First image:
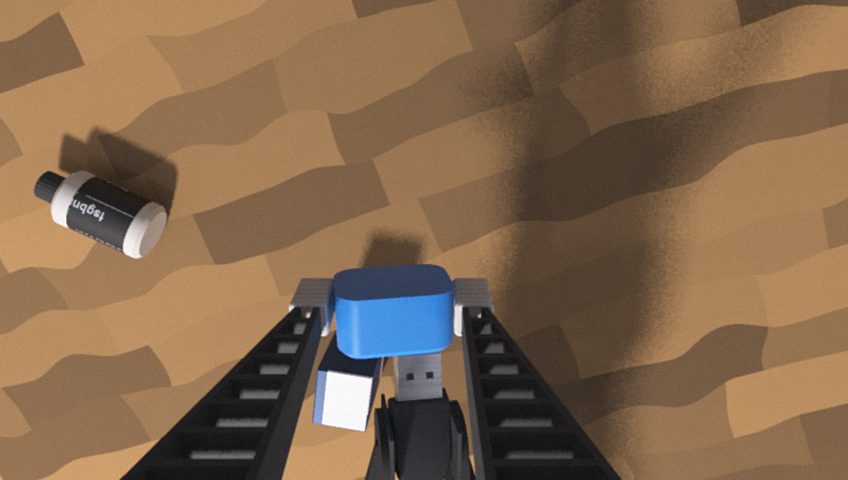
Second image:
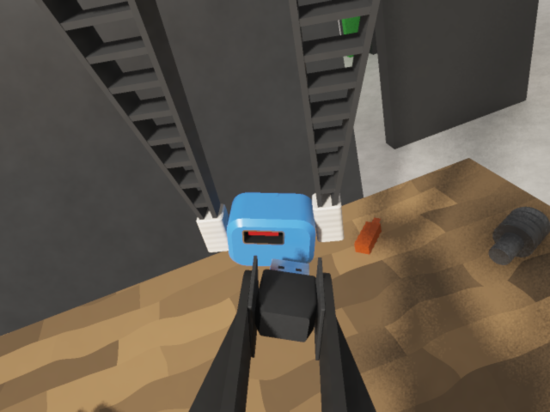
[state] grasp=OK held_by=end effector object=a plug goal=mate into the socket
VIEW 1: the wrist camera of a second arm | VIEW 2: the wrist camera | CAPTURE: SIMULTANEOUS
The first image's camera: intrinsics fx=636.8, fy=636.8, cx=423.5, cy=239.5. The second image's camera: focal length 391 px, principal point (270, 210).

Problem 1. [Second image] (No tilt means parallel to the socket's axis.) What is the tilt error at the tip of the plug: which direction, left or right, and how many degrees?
Right, 2.9°
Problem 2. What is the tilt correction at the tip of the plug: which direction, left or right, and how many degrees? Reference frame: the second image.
Left, 2.9°
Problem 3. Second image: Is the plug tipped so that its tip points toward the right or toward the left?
Its tip points toward the right.
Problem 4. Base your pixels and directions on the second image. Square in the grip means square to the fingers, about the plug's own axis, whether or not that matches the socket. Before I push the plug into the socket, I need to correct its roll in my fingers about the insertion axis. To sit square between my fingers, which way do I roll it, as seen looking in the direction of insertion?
Counterclockwise
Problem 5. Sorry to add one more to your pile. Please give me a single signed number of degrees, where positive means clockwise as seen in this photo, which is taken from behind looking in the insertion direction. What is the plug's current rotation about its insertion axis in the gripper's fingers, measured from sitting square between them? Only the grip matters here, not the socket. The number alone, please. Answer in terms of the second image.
5.9
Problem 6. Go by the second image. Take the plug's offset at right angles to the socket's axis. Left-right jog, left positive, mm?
9 mm
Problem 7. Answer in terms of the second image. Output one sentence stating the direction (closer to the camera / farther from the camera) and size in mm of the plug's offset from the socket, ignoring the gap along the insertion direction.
The plug is 7 mm farther from the camera.
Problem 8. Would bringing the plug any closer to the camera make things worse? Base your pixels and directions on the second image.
No
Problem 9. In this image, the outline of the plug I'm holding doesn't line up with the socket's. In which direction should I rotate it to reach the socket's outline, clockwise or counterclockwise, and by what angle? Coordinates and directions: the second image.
Counterclockwise, 5.6°.
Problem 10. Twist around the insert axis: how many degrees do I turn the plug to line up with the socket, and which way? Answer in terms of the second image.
5.6°, counterclockwise
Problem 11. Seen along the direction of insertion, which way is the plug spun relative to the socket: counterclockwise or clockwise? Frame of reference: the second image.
It's spun clockwise.
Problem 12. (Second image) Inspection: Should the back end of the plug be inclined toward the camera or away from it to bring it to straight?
The back end should be inclined 20.1° away from the camera.
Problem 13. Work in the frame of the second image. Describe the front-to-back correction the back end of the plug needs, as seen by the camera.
Leaning away from the camera
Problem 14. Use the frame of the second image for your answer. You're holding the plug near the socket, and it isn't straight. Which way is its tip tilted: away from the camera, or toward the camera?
away
